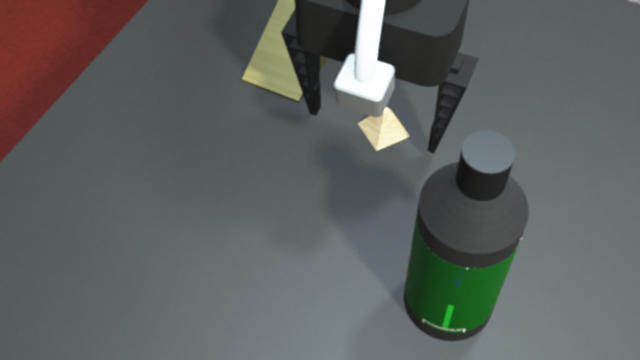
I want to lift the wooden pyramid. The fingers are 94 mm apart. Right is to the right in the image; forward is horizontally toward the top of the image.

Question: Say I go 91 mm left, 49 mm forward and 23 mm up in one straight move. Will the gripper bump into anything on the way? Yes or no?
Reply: Yes
